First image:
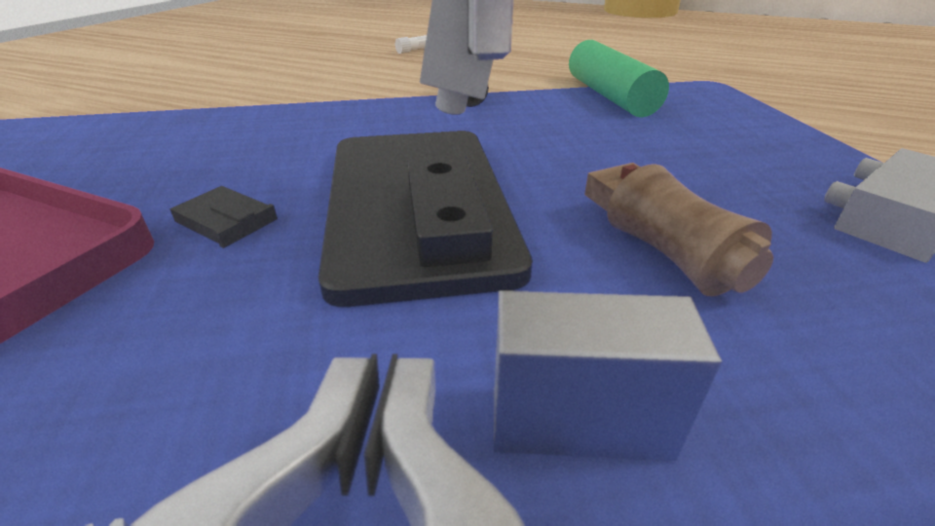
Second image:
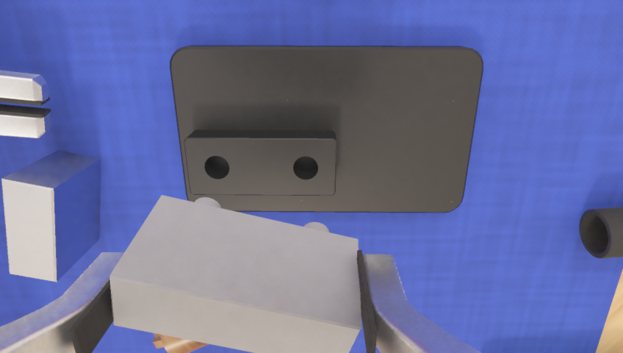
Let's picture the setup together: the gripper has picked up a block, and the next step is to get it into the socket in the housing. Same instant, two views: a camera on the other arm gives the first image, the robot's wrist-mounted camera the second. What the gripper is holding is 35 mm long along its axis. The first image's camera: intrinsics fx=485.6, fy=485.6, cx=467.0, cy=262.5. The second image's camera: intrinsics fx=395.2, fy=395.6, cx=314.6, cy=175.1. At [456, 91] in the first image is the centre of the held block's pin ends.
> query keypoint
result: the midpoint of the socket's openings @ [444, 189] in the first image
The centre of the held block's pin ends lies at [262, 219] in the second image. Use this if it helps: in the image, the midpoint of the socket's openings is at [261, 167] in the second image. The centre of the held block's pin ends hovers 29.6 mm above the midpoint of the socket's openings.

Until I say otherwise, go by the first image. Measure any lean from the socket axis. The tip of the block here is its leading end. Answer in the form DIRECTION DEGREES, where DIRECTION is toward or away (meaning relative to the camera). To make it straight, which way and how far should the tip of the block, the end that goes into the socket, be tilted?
toward 1.6

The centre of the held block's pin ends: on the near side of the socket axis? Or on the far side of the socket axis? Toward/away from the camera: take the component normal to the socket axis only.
Far side

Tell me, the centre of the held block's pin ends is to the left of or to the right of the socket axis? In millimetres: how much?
Right, 4 mm

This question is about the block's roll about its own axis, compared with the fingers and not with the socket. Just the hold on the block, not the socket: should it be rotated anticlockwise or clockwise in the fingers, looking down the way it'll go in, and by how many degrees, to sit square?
Anticlockwise, 13.5°

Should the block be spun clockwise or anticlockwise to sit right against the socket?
anticlockwise

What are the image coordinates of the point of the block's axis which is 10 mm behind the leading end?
[463, 56]

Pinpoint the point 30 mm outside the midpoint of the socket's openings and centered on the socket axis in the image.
[441, 95]

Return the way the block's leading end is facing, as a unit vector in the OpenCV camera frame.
[-0.21, 0.77, 0.60]

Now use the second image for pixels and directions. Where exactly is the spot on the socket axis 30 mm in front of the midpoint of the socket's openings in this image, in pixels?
[246, 205]

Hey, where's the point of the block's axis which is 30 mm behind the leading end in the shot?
[239, 306]

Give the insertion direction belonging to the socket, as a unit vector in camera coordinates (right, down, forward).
[0.01, -0.37, 0.93]

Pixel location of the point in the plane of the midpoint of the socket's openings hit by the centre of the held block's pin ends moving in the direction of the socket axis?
[273, 180]

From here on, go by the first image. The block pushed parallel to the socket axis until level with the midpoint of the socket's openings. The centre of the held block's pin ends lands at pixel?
[457, 182]
